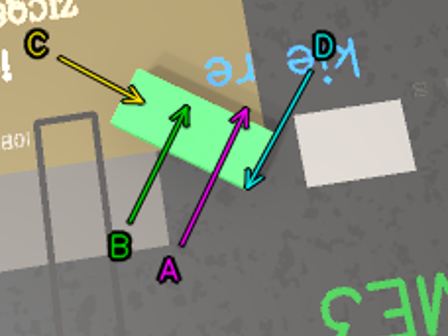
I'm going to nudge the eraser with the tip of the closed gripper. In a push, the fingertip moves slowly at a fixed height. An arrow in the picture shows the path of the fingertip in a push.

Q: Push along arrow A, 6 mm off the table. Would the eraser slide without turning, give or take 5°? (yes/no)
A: no
